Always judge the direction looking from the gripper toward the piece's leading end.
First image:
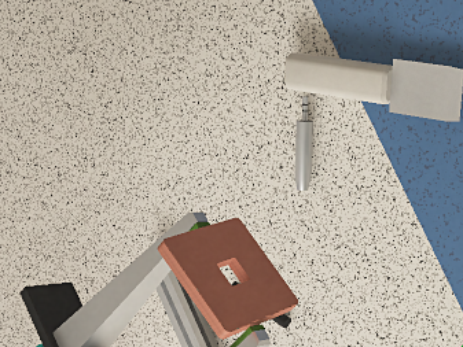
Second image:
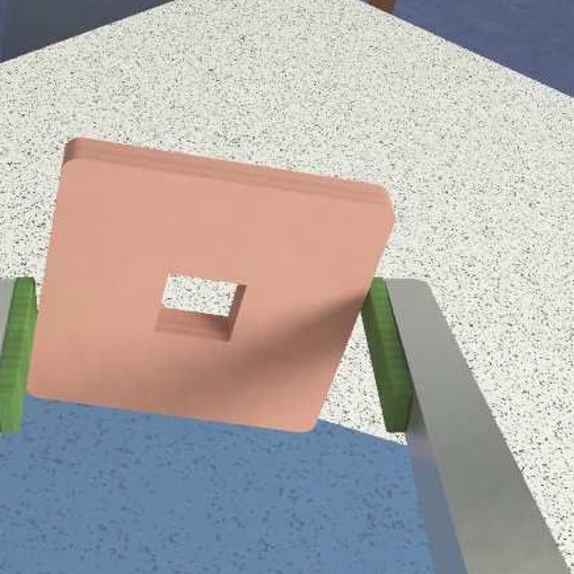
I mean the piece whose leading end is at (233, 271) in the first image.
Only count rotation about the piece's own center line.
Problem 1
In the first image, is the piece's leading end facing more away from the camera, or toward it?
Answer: Toward
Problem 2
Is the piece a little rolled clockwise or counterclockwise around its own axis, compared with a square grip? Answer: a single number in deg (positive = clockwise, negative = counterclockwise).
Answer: 11
